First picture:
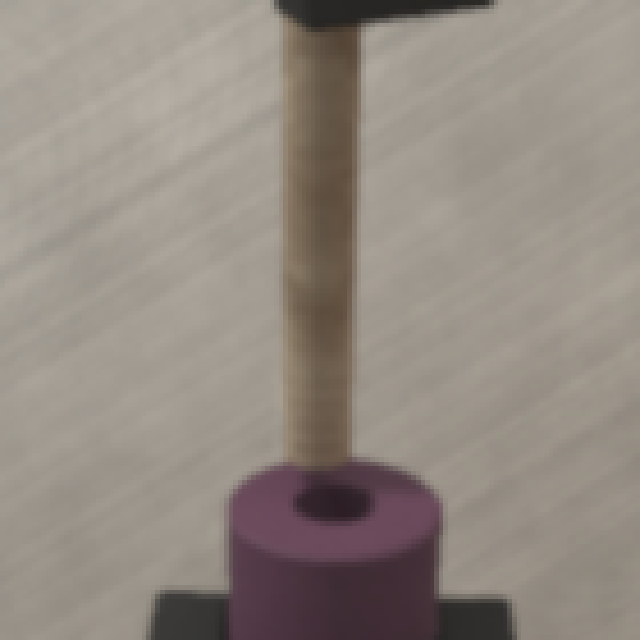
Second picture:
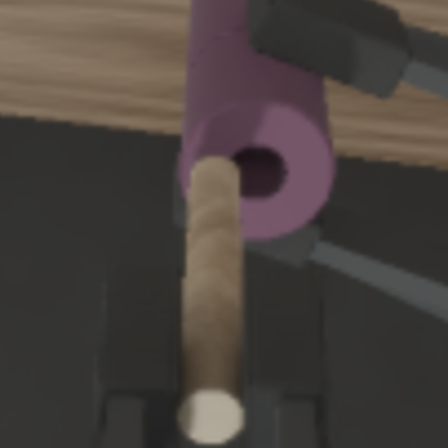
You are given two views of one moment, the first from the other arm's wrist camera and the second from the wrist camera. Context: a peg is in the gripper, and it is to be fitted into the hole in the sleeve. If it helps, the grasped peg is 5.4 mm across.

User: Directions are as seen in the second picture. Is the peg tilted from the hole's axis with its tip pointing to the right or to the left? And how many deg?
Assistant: 0.0°
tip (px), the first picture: (316, 453)
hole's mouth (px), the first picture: (334, 503)
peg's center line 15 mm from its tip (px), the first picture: (318, 261)
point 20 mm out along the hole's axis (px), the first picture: (339, 239)
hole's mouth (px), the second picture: (257, 172)
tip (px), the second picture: (215, 179)
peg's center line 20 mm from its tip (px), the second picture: (213, 274)
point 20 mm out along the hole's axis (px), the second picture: (259, 266)
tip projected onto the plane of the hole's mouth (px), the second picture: (215, 170)
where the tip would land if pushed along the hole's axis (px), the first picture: (316, 477)
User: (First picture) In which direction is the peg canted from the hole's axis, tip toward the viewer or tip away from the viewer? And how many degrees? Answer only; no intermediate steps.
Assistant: 0.0°
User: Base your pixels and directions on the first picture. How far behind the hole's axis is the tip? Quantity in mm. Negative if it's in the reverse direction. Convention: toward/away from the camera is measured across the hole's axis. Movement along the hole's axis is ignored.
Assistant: 4.3
